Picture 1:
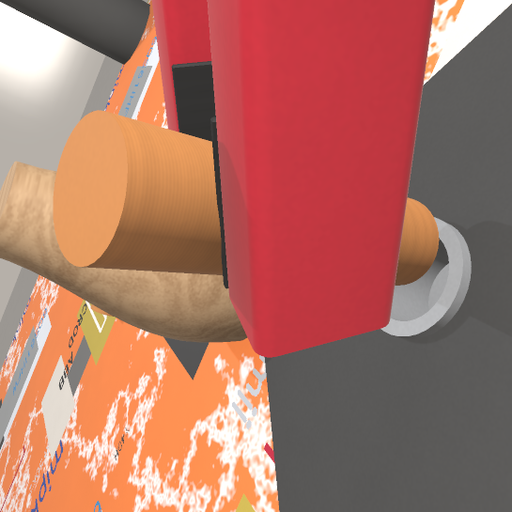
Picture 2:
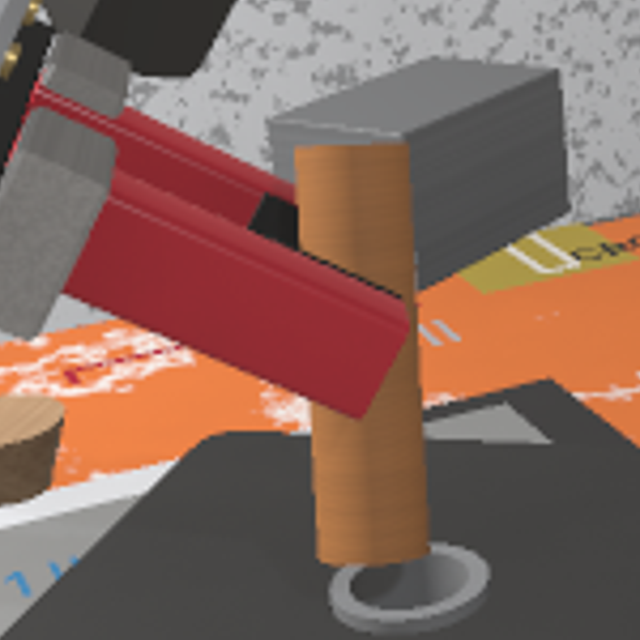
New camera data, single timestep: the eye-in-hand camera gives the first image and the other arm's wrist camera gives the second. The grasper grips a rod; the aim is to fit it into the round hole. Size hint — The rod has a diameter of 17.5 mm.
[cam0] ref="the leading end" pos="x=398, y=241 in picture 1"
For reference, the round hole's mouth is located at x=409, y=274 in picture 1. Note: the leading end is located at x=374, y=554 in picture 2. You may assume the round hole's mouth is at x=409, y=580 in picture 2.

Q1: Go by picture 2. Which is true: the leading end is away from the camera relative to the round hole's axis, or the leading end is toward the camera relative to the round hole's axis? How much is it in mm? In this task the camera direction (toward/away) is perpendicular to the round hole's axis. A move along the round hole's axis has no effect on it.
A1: Toward, 1.8 mm
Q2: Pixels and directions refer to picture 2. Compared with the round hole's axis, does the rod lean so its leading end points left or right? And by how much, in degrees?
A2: Left, 4°
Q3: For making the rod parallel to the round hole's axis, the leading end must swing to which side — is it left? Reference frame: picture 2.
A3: No
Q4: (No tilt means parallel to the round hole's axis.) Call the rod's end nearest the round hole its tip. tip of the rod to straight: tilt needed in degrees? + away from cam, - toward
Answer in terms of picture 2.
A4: +16°
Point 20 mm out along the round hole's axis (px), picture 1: x=338, y=245
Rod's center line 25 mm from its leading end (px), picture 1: x=316, y=227
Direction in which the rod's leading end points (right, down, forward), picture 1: [0.69, 0.08, 0.72]
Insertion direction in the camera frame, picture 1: [0.78, 0.29, 0.55]
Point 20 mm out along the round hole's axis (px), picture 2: x=396, y=468
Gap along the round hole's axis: 6.4 mm
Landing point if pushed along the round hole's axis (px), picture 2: x=379, y=589
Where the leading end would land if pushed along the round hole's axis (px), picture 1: x=419, y=250
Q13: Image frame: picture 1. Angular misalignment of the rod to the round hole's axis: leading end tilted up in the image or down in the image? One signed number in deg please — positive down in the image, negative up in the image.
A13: -8
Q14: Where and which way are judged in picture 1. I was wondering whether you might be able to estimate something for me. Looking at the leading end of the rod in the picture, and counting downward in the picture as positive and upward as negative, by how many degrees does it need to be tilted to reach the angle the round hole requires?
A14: +8°
